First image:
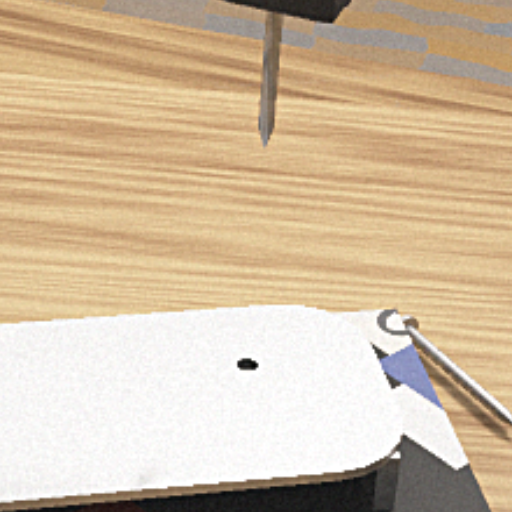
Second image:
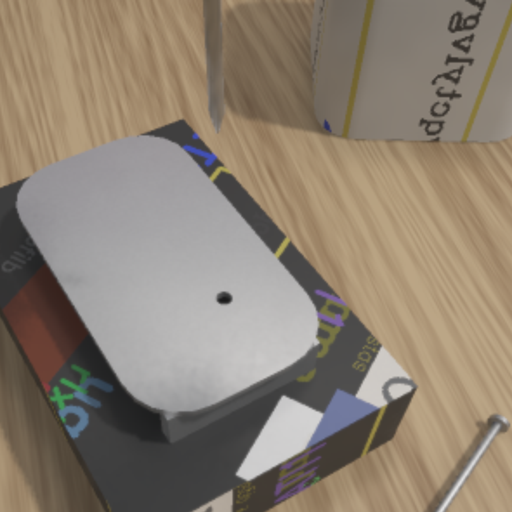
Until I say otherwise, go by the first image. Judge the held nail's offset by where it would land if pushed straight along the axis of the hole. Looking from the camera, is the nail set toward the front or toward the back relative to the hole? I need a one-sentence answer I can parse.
It is set toward the front.
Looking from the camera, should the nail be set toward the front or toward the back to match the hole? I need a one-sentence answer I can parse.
It should be set toward the back.
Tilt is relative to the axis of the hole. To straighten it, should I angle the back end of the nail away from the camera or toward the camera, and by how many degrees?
Away from the camera, 2 degrees
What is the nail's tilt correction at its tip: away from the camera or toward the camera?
The tip needs 2° toward the camera.
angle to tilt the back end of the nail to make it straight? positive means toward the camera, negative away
-2°
